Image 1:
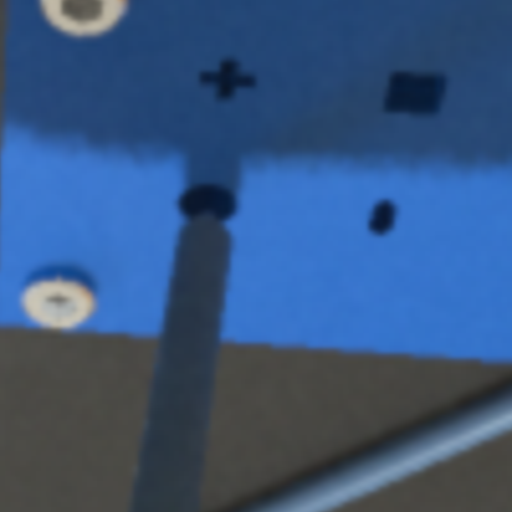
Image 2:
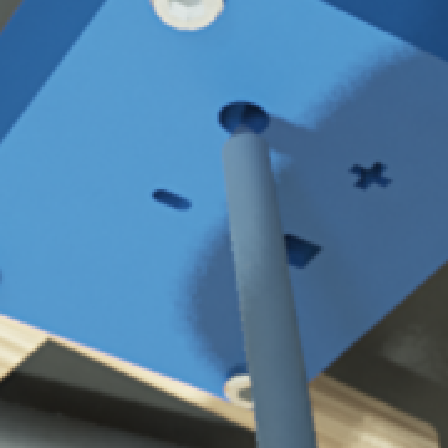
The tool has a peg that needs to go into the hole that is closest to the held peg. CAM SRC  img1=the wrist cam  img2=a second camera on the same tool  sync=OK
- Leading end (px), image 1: (208, 216)
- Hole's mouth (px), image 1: (207, 204)
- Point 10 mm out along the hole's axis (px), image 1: (209, 306)
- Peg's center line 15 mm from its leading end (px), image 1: (187, 353)
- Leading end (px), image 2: (242, 129)
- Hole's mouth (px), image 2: (243, 119)
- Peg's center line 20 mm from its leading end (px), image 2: (267, 307)
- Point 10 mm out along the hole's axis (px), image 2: (233, 204)
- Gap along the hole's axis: 1.2 mm
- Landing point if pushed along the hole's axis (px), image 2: (243, 119)
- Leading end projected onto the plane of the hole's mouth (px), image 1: (208, 204)
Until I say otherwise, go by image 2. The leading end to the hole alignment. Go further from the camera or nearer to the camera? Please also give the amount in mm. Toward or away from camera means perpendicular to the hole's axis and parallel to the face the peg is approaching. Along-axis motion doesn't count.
0.0 mm
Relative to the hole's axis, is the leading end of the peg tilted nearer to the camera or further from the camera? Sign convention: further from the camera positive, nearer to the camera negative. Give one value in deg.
3.2
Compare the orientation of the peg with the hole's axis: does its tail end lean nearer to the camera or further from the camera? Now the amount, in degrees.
3.2° nearer
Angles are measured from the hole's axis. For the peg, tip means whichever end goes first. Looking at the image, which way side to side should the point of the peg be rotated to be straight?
Right
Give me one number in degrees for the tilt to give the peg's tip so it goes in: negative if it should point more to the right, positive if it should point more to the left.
-10.8°
